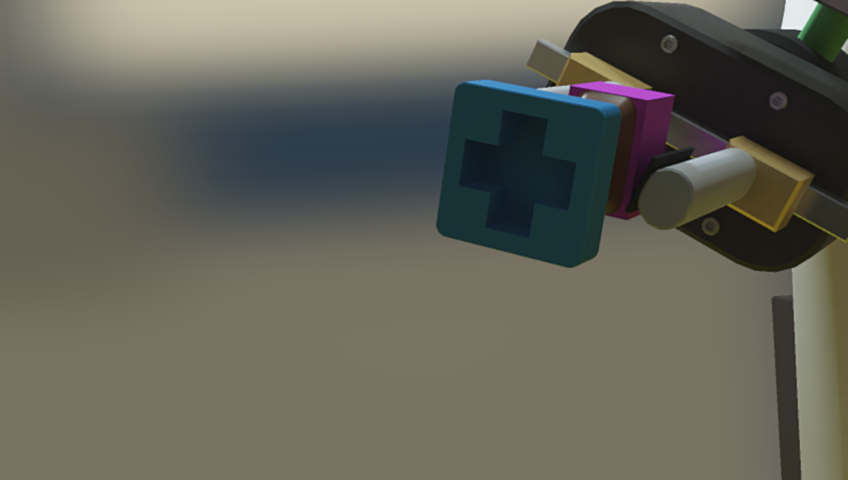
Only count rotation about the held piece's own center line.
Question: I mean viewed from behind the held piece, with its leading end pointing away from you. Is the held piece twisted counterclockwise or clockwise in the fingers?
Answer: clockwise
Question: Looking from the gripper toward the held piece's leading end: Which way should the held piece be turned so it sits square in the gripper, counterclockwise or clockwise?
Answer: counterclockwise
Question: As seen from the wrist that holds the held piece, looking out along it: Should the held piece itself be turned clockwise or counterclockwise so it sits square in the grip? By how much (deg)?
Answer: 17° counterclockwise
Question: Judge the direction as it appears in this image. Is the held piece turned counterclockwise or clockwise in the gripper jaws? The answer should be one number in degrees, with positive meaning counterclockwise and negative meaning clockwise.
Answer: 17
